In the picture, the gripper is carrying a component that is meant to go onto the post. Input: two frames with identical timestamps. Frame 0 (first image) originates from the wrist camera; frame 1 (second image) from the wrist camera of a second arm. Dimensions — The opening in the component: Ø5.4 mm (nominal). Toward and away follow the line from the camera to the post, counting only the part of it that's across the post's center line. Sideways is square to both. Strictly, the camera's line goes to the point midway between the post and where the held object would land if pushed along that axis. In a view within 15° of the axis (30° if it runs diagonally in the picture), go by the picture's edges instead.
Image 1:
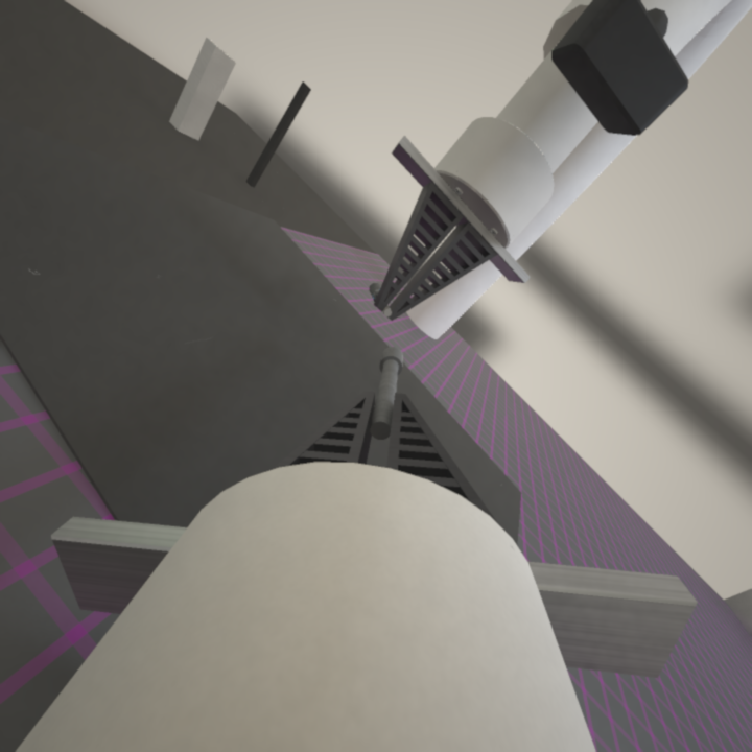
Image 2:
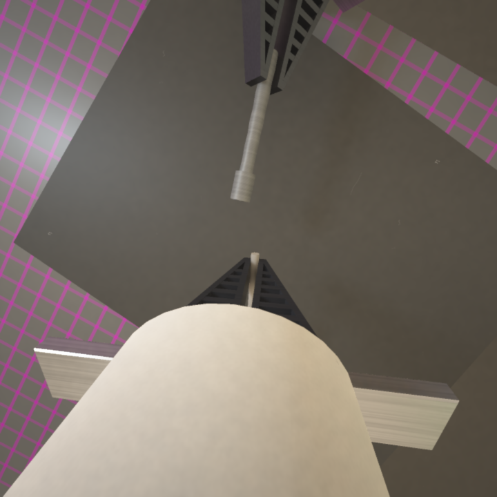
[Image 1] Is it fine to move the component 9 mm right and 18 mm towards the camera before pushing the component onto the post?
No. Tilt the component's tail end 9 degrees right and 6 degrees away from the camera, pivoting on its leading end. Then make that move, and slide it straight on.
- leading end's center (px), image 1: (392, 356)
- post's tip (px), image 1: (387, 312)
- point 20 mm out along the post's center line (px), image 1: (391, 320)
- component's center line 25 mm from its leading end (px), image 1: (390, 371)
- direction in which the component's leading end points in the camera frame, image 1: [0.09, -0.36, 0.93]
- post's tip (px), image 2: (255, 253)
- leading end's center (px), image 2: (239, 200)
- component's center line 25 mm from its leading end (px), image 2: (248, 161)
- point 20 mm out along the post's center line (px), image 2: (257, 221)
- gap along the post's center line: 31 mm
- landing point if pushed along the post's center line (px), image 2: (237, 245)
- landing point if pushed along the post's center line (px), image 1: (386, 341)
